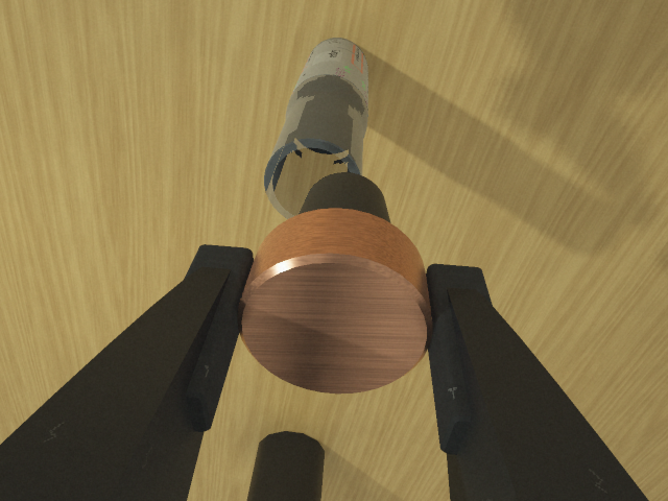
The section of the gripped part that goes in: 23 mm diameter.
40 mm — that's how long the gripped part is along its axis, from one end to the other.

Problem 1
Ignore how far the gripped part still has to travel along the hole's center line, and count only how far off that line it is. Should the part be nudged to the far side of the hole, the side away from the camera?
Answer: Yes
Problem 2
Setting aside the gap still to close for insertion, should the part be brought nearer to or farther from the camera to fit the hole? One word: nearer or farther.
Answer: farther
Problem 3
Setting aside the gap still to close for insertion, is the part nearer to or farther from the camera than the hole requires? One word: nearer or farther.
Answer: nearer
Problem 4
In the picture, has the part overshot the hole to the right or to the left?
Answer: It has overshot to the right.
